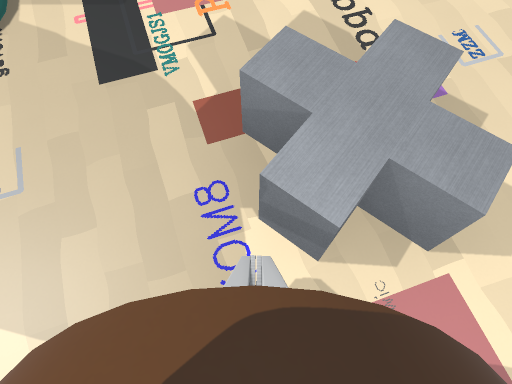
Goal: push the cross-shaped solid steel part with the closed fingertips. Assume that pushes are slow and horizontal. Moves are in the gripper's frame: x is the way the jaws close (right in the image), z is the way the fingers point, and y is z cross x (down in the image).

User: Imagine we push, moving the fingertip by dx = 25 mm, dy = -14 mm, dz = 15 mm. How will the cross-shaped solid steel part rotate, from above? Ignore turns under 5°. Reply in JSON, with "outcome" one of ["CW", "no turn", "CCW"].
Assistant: {"outcome": "CCW"}
